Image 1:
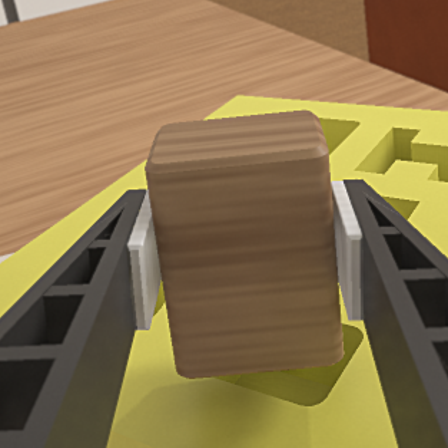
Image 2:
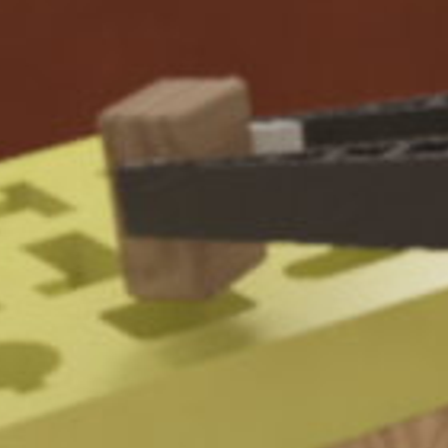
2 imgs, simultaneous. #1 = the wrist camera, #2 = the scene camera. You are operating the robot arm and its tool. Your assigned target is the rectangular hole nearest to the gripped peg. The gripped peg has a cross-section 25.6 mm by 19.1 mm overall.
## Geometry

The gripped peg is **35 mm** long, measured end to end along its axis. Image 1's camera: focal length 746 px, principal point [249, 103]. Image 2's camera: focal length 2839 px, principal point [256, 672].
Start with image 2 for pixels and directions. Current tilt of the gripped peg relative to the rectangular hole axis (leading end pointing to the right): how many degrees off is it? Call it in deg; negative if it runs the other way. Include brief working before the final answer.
Leading end at [198, 280]
30 mm back along its center line: [175, 122]
If it were straight, that would be at [180, 124]
The difference has a component of 5.5 px to the left
At about 5.51 px/mm, that's 5.5 / 5.51 = 1.0 mm
Its tail end leans asin(1.0 / 30) = 2° that way, so its leading end points to the right
Final answer: +2

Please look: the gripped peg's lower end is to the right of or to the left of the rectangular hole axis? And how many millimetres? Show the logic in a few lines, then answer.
Leading end at [198, 280], rectangular hole at [177, 310]
Gap along the axis ≈ 7.3 mm
Pushed straight in, it lands at [202, 316]
Its miss has a component of 23.6 px to the right
Scale that way ≈ 5.32 px/mm
Offset = 23.6 / 5.32 = 4.4 mm
Final answer: 4.4 mm right

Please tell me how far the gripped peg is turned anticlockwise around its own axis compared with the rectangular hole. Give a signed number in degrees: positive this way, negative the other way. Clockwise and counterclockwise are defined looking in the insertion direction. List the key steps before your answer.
Across its leading end, its midline runs from [158, 279] to [238, 281]
Matched to the rectangular hole, that would run from [176, 271] to [220, 289]
So it's rolled about 32° anticlockwise
Final answer: +32

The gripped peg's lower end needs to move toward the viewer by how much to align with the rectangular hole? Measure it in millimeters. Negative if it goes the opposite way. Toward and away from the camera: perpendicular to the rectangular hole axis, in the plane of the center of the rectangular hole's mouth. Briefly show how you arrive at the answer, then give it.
Image 2: leading end at [198, 280], rectangular hole at [177, 310]
Image 1: leading end at [259, 338], rectangular hole at [274, 348]
Let g be the gap along the axis, d the offset away from image 2's camera, and s the offset to the right in image 2
s ≈ 4.4 mm
In image 2 it looks 5.1 mm out along the axis: 0.93 g + 0.36 d = 5.1
In image 1 it looks -2.2 mm across the axis (right is positive): 0.89 d + 0.46 s = -2.2
Solving: g = 7.3 mm, d = -4.7 mm
Final answer: -4.7

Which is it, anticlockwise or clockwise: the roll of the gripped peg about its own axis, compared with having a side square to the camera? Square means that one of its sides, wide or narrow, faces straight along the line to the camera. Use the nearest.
Clockwise

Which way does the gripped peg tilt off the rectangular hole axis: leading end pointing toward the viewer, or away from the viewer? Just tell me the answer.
Toward

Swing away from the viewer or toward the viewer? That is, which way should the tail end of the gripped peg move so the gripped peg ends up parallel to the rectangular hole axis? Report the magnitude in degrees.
4° toward
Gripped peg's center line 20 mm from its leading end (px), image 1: [246, 225]
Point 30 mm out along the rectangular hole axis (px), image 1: [249, 193]
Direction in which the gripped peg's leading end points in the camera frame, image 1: [0.10, 0.95, 0.30]
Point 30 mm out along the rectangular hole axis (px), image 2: [160, 157]
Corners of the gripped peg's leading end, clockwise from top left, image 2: [127, 299], [188, 259], [267, 261], [208, 302]
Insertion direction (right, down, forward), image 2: [0.09, 0.87, 0.48]
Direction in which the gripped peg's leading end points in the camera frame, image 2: [0.13, 0.90, 0.42]
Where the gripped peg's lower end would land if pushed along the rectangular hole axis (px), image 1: [265, 374]

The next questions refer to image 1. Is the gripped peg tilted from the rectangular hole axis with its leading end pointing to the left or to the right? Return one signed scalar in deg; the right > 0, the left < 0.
-3

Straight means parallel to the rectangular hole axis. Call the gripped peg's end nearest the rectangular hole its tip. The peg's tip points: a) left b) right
a
